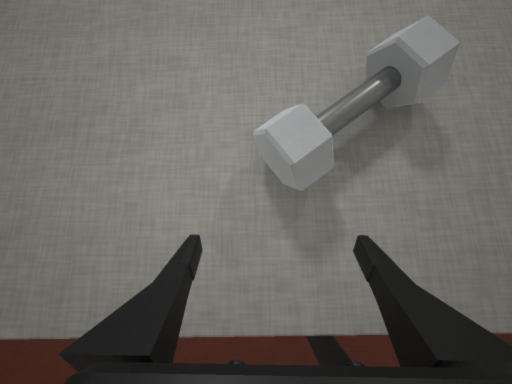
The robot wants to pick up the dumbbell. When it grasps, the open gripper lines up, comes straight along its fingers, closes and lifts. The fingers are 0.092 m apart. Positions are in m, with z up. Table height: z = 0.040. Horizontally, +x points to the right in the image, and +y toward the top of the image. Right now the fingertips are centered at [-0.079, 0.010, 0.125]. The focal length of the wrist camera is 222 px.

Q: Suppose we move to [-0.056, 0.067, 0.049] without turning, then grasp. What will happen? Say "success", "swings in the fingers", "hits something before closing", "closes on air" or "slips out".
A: slips out

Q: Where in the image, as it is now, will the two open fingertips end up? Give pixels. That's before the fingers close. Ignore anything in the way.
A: [247, 182] and [340, 182]

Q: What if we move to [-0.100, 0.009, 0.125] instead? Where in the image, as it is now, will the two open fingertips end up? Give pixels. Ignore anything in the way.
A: [167, 244] and [320, 244]

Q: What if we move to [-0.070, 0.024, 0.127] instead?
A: [216, 218] and [369, 218]

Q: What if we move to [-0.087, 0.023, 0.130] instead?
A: [187, 219] and [342, 219]

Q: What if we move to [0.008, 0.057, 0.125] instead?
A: [339, 166] and [485, 166]
